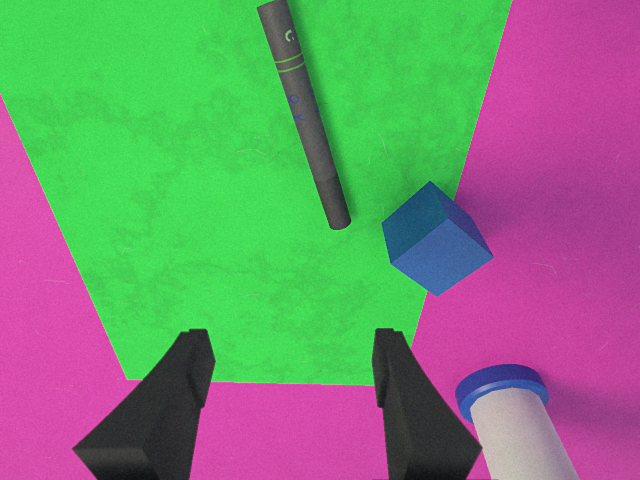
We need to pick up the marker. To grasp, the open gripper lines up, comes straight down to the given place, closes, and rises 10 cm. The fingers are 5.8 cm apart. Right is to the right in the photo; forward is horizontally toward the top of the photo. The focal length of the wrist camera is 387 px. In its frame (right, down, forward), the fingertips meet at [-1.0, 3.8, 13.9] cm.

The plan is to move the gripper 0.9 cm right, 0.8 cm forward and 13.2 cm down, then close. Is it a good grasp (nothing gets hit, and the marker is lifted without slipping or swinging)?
No
